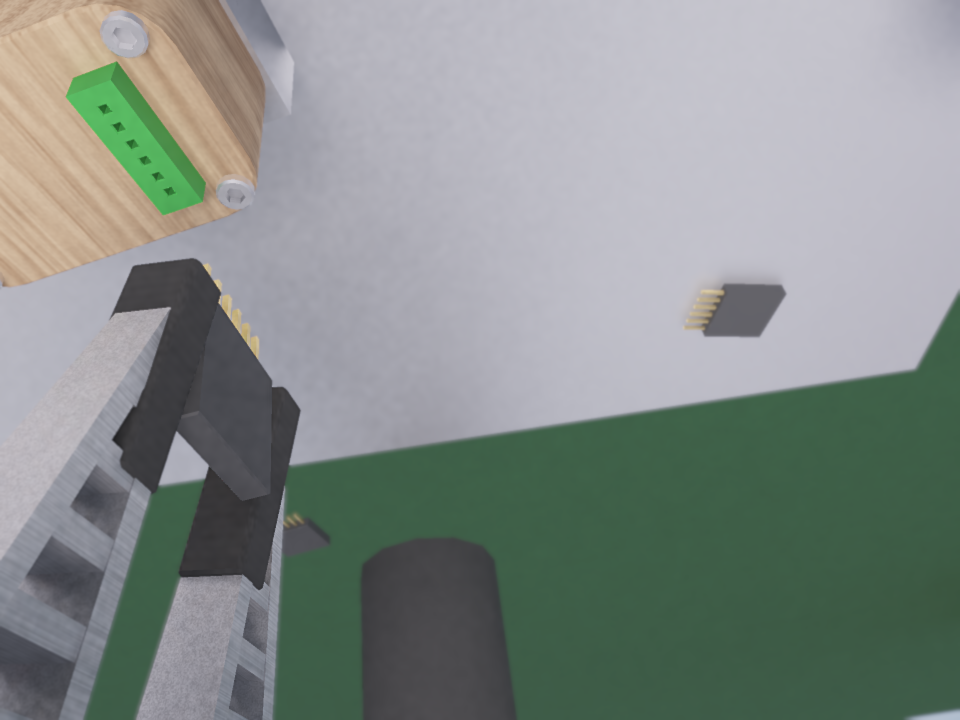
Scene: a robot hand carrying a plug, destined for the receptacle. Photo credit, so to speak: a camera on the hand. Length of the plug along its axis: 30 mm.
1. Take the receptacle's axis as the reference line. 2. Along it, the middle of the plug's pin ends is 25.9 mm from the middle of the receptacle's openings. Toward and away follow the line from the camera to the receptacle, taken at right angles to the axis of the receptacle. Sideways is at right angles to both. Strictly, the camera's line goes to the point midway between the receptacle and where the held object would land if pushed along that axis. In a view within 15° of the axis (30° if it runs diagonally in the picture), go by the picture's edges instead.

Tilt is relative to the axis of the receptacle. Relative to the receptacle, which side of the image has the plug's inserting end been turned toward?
Left
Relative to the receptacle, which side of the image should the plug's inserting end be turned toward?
Right
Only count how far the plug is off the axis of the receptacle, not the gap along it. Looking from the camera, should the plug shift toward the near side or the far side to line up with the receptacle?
Near side
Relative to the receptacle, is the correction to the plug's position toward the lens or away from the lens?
Toward the lens
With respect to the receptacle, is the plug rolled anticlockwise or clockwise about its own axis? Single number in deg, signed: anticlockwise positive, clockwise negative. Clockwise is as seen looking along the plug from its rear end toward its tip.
-5
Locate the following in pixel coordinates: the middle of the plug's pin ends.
(232, 304)
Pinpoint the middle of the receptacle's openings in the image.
(138, 153)
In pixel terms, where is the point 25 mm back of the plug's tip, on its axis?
(223, 431)
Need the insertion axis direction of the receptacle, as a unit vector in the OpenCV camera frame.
[-0.12, -0.76, 0.64]
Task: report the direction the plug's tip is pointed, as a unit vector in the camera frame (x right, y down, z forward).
[-0.16, -0.76, 0.63]
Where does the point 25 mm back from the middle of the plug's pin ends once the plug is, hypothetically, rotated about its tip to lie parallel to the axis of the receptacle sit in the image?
(217, 432)
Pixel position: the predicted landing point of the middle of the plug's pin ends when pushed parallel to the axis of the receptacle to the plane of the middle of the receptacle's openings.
(243, 203)
